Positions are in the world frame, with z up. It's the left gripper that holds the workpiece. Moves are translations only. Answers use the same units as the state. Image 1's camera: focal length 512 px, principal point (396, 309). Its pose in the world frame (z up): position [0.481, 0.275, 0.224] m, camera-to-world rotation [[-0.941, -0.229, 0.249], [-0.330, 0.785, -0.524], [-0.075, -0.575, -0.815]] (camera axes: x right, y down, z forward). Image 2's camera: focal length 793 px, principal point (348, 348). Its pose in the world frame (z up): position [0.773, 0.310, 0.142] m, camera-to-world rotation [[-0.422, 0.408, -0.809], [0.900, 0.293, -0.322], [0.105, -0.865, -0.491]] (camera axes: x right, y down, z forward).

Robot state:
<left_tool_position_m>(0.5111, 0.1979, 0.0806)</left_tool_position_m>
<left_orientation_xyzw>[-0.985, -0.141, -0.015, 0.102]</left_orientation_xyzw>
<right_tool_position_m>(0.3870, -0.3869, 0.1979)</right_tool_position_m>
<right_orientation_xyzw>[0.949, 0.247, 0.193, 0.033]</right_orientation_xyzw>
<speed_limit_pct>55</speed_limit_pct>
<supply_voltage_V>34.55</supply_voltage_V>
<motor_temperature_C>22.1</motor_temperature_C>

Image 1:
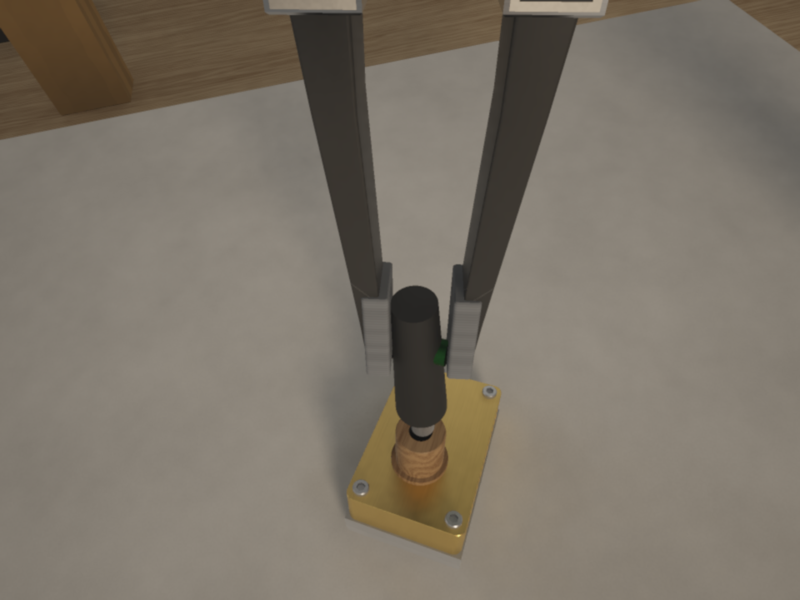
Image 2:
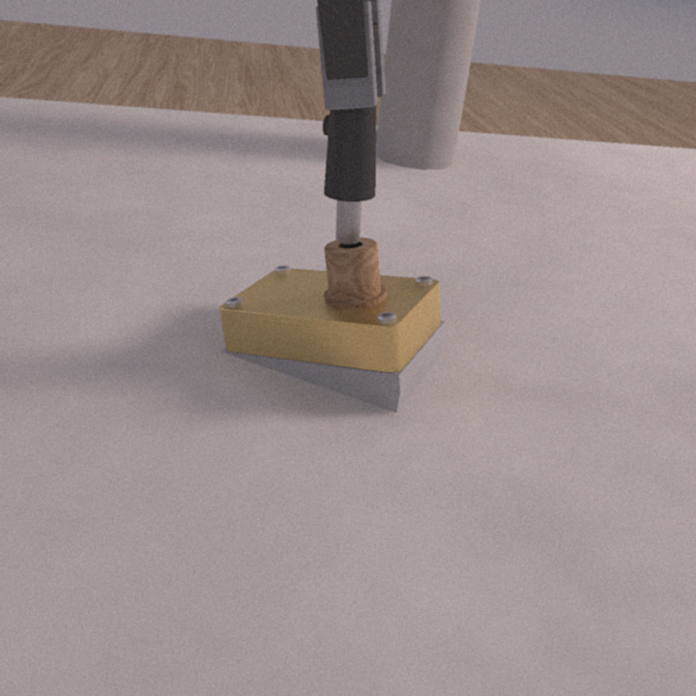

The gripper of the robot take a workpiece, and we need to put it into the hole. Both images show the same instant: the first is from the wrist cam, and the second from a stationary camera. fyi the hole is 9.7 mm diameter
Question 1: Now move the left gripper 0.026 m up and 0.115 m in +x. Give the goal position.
(0.6261, 0.1979, 0.1066)
